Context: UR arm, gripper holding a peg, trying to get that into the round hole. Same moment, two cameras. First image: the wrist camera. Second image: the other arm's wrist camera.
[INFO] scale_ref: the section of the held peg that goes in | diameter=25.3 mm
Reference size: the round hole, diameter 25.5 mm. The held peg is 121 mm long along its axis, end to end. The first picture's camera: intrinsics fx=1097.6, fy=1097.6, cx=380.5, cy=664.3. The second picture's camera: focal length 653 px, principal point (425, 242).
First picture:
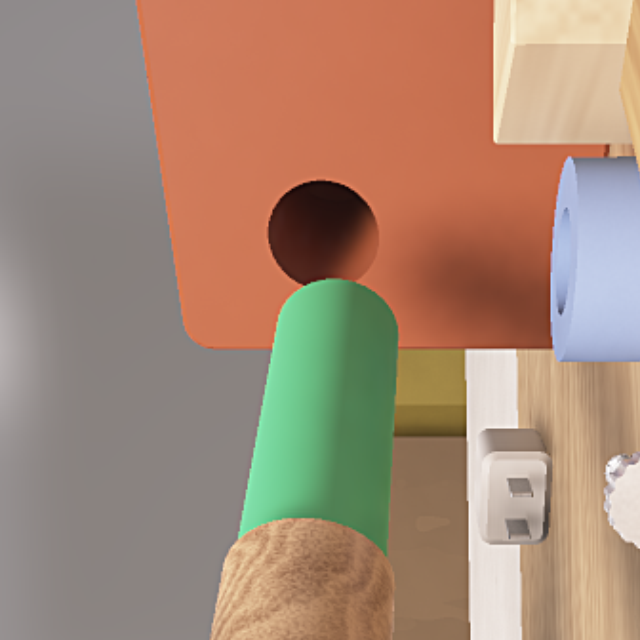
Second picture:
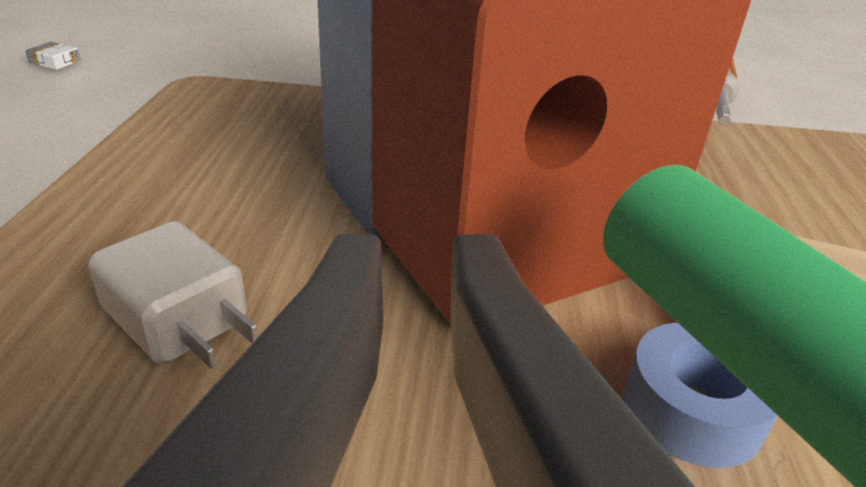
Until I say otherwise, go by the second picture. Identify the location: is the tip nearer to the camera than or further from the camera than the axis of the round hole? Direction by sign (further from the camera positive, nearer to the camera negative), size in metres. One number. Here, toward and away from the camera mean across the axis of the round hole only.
-0.0009

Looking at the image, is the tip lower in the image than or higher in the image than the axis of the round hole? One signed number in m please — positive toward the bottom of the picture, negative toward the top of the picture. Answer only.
+0.0065

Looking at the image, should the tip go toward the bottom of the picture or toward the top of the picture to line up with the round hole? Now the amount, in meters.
up, 0.0065 m

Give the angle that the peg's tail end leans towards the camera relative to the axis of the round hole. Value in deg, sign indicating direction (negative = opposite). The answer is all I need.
+5

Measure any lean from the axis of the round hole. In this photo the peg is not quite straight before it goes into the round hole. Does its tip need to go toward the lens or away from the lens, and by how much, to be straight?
Toward the lens, 5°
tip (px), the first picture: (337, 334)
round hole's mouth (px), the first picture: (323, 237)
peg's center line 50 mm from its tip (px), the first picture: (319, 494)
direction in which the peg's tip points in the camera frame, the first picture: [0.04, -0.76, 0.65]
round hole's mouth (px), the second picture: (566, 124)
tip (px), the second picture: (653, 218)
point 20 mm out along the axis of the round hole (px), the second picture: (619, 158)
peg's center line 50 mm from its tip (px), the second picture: (860, 380)
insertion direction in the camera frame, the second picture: [-0.46, -0.53, 0.72]
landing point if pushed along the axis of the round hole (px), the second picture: (549, 144)
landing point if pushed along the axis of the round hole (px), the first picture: (345, 256)
